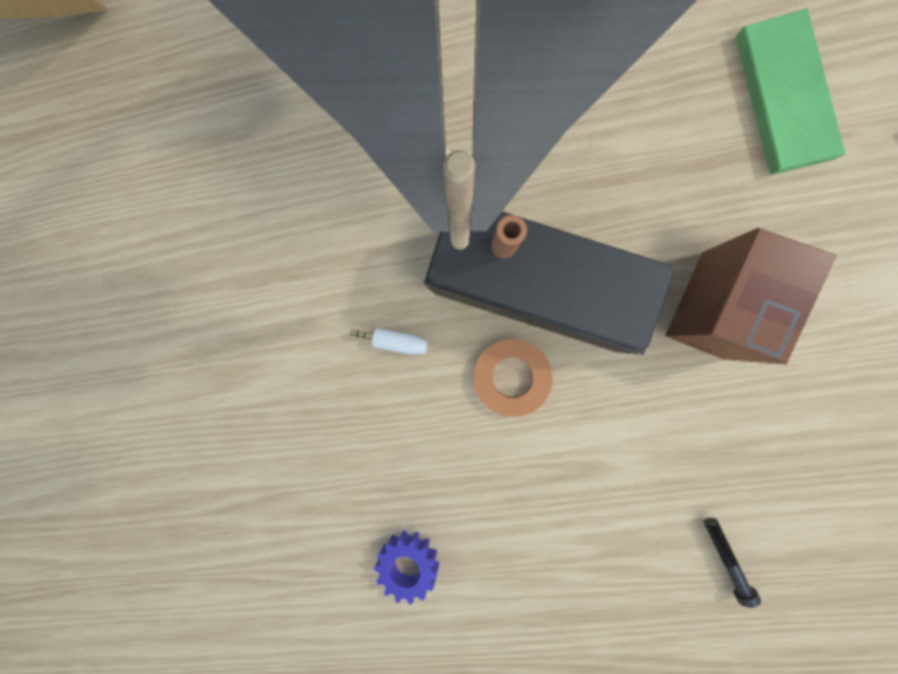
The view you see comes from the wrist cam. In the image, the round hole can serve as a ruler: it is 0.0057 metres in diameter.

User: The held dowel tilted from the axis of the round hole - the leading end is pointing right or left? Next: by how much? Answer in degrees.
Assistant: 0°

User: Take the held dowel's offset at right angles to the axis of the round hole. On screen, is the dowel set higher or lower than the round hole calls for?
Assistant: lower

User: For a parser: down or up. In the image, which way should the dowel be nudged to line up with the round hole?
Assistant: up

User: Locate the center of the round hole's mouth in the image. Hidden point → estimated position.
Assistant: (511, 230)

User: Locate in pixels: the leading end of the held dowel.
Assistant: (459, 241)

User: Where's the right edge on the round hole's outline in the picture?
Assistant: (520, 229)

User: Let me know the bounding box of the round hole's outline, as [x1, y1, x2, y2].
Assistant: [503, 221, 520, 238]

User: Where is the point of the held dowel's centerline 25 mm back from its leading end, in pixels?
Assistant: (459, 217)

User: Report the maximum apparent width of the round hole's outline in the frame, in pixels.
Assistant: 18

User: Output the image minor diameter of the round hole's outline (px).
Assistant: 17

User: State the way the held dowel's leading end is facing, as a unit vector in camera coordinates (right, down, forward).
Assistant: [0.03, -0.02, 1.00]

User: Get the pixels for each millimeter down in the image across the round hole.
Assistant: 3.1

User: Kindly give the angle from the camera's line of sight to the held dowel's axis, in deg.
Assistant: 13

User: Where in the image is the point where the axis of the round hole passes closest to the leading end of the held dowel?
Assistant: (512, 228)

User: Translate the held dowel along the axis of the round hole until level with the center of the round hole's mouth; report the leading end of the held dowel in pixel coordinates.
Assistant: (460, 242)

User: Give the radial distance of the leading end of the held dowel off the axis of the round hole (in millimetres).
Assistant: 17
